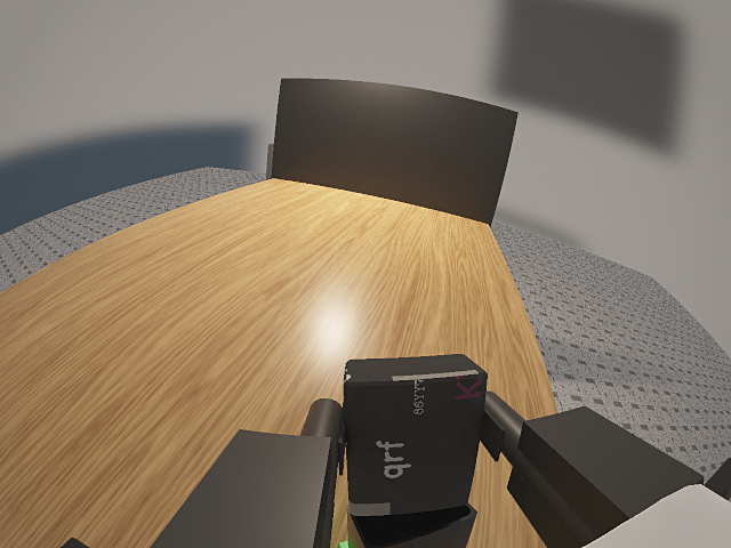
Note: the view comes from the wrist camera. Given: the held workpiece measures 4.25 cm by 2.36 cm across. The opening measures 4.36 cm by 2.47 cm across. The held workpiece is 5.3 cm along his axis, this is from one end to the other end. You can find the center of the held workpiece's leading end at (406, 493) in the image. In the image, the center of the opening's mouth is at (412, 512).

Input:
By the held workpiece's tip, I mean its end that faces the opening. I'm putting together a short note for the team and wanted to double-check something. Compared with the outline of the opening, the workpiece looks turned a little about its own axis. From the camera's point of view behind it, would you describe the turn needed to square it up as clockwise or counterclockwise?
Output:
Counterclockwise
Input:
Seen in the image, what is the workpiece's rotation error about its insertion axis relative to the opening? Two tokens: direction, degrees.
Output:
clockwise 17.1
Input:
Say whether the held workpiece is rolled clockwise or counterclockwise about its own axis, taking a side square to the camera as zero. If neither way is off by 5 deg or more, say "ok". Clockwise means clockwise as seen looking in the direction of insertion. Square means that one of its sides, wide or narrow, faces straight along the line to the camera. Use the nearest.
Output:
counterclockwise
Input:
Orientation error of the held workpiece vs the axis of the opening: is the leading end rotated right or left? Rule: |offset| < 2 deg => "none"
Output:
none
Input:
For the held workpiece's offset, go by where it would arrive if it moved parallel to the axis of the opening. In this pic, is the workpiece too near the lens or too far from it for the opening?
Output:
Too near
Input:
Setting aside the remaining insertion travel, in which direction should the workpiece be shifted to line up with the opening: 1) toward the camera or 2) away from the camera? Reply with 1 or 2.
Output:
2
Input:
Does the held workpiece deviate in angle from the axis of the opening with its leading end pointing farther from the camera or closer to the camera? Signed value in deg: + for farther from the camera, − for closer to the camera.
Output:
0.4
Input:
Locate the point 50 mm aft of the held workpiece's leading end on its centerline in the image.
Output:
(412, 376)
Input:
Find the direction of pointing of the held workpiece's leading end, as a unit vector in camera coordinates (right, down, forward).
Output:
[0.02, 1.00, 0.00]
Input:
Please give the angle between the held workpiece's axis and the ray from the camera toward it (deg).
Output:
46.7 deg
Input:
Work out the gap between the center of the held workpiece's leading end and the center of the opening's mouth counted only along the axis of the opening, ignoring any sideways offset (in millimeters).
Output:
12.1 mm
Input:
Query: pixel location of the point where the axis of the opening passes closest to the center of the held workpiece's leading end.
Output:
(414, 492)
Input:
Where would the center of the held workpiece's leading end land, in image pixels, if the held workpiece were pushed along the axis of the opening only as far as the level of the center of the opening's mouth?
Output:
(404, 513)
